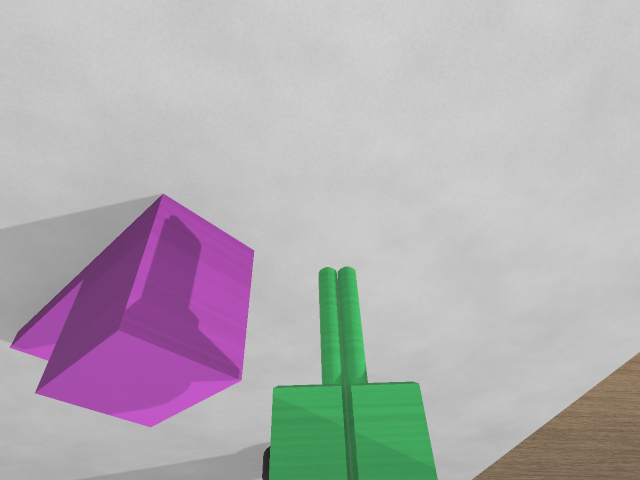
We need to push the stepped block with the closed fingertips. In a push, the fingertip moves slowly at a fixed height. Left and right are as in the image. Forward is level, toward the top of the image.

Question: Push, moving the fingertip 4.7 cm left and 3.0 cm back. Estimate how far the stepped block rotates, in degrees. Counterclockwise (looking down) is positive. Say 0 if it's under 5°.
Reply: 0

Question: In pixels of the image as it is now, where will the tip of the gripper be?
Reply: [194, 337]

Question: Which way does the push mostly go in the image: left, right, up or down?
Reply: left

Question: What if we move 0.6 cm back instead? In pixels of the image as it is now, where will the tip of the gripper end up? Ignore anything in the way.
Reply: [336, 291]

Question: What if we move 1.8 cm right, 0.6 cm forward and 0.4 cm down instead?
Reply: [400, 253]
